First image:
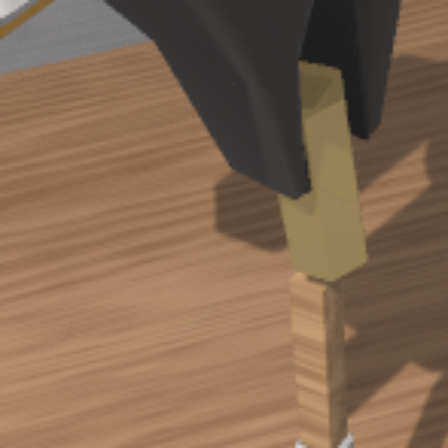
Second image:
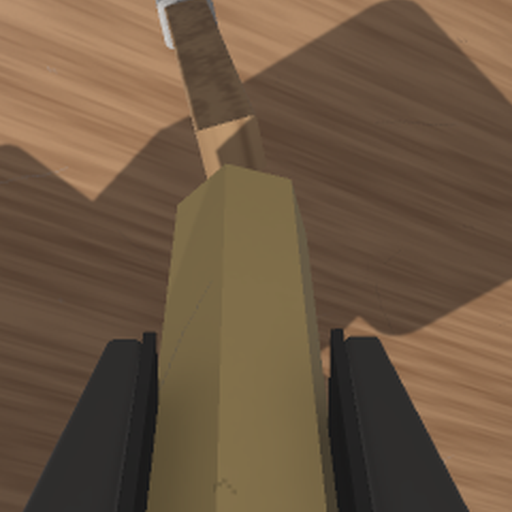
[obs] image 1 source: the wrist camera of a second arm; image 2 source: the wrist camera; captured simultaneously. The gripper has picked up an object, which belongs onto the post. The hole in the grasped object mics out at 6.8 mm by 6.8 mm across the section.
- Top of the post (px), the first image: [315, 275]
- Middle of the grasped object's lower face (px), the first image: [329, 252]
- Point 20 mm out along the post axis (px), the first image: [309, 169]
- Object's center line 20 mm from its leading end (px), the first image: [312, 156]
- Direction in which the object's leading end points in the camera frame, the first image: [0.22, 0.67, 0.71]
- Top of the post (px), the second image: [232, 149]
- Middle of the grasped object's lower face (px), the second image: [242, 218]
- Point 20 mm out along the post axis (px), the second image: [278, 285]
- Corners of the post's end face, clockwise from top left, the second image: [196, 131], [256, 114], [267, 167], [208, 185]
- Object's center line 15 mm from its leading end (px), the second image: [243, 350]
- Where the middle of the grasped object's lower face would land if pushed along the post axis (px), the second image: [230, 180]
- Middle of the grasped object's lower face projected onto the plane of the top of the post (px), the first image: [330, 284]
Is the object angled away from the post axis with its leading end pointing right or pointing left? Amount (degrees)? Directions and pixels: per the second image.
11° right
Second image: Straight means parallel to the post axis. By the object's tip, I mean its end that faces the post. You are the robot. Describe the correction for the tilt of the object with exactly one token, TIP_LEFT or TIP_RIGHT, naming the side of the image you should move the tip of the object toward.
TIP_LEFT
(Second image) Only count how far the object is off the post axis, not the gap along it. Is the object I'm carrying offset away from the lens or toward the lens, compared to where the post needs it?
It's offset away from the lens.
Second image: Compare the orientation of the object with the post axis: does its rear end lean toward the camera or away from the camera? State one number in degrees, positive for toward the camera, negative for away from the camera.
0
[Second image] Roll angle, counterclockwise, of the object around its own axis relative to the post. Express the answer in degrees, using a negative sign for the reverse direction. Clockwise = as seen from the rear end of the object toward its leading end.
+3
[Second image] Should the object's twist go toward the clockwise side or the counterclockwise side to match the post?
clockwise
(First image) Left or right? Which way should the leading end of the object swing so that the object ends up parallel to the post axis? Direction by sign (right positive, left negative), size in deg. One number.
-5
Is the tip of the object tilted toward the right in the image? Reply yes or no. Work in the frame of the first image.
yes
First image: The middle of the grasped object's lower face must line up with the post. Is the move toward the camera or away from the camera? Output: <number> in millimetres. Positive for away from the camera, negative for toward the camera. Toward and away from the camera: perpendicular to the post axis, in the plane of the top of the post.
+2.5
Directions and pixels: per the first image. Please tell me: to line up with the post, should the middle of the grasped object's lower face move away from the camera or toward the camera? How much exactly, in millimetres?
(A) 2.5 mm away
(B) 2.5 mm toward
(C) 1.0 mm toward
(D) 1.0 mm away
A
